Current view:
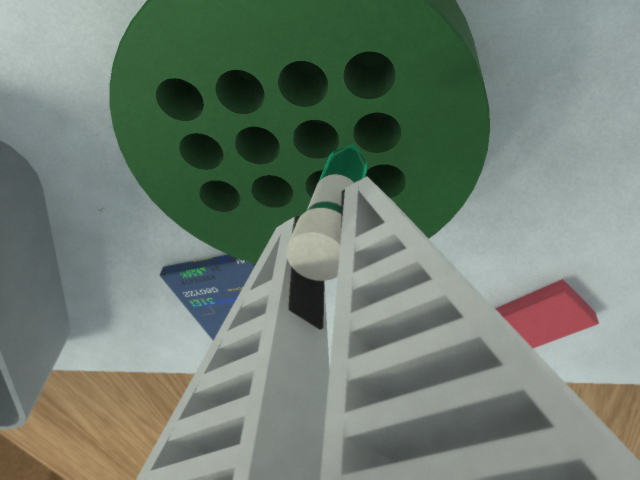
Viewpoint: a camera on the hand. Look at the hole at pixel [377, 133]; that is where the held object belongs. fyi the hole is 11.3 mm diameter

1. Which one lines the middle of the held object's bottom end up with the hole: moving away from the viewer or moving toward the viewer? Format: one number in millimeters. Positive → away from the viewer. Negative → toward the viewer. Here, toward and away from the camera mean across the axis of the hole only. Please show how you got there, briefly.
Leading end at (352, 148), hole at (377, 133)
Gap along the axis ≈ 17.1 mm
Pushed straight in, it lands at (356, 104)
Its miss has a component of 27.9 px toward the viewer
Scale that way ≈ 3.72 px/mm
Offset = 27.9 / 3.72 = 7.5 mm
=> 7.5
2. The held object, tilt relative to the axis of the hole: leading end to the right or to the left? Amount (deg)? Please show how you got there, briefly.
Leading end at (352, 148)
30 mm back along its center line: (323, 236)
If it were straight, that would be at (343, 255)
The difference has a component of 20.4 px to the left
At about 6.07 px/mm, that's 20.4 / 6.07 = 3.4 mm
Its back end leans asin(3.4 / 30) = 7° that way, so its leading end points to the right
=> right, 7°
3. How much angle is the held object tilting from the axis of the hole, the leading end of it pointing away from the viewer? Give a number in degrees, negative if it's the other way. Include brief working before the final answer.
If it were straight, the held object would be seen about 36° from end-on
It's seen about 29° from end-on
Its back end leans 36 - 29 = 7° toward the viewer, so its leading end points away from the viewer
=> 7
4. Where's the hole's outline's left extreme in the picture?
(353, 132)
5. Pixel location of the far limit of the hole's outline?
(375, 152)
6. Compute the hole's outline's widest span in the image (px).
48 px
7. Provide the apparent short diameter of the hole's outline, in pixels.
40 px
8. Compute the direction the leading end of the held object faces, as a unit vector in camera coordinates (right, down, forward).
[0.21, -0.60, 0.77]
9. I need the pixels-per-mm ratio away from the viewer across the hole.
3.6
